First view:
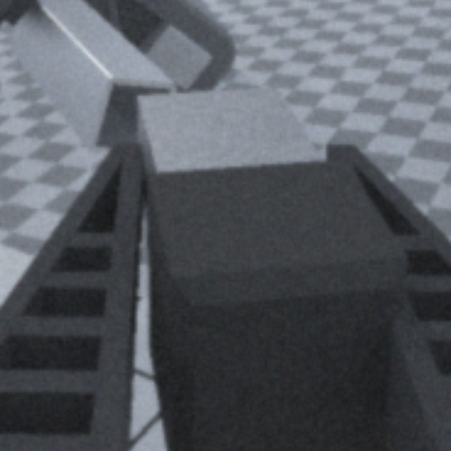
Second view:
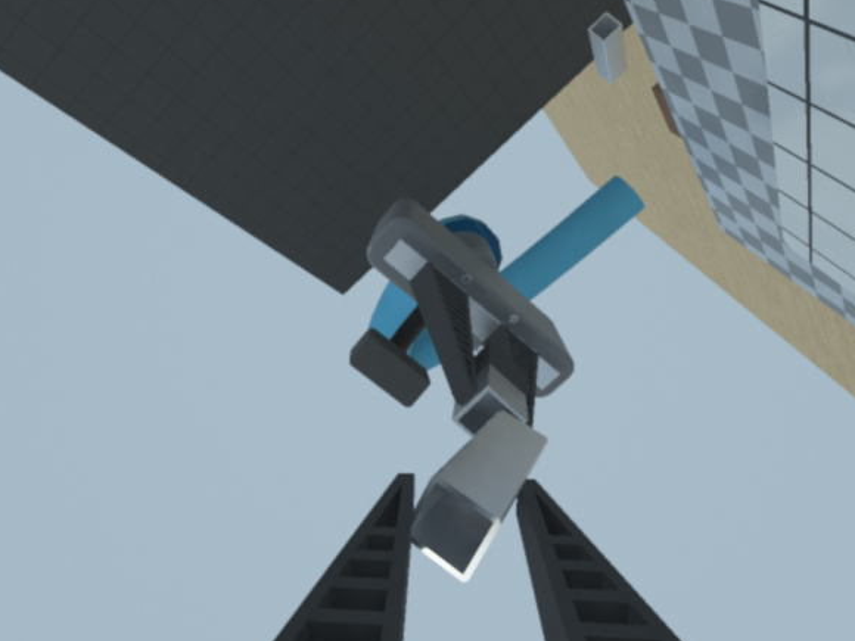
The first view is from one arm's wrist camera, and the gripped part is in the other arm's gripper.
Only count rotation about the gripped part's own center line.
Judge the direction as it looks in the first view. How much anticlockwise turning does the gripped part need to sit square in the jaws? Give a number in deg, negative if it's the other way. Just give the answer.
-25

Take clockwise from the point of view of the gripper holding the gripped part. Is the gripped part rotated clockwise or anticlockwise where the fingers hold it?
clockwise
